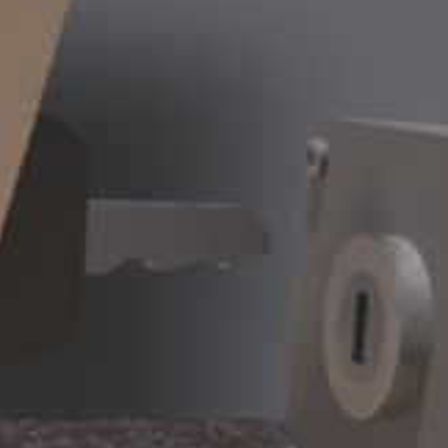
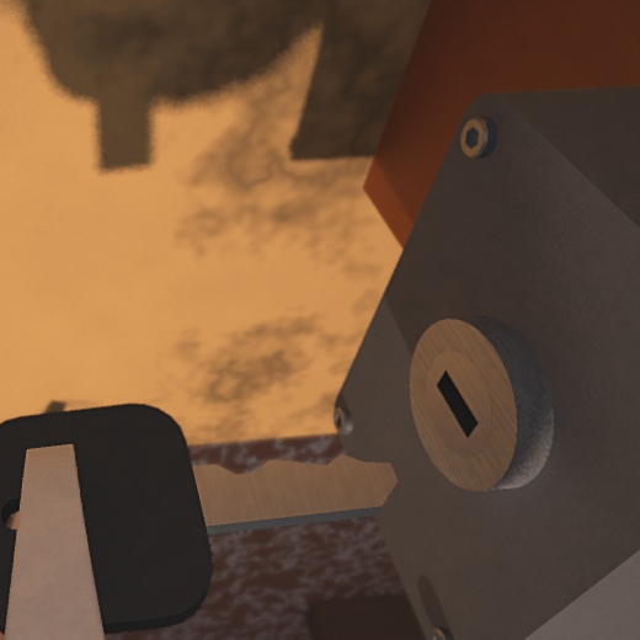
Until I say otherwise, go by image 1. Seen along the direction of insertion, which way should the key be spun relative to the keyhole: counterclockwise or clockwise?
It should be spun counterclockwise.
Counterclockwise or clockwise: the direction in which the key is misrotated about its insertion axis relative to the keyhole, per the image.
clockwise
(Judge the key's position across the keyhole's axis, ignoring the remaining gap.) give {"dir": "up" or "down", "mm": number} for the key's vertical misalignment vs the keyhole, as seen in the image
{"dir": "up", "mm": 10.1}
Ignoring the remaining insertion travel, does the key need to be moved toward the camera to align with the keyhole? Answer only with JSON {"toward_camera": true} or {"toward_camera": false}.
{"toward_camera": false}
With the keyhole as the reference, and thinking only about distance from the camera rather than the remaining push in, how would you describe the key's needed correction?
Further from the camera
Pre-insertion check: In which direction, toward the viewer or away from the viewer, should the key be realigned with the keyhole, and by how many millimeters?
Away from the viewer, 1.1 mm
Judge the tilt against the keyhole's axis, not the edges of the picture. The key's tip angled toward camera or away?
away
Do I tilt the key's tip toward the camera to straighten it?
Yes.
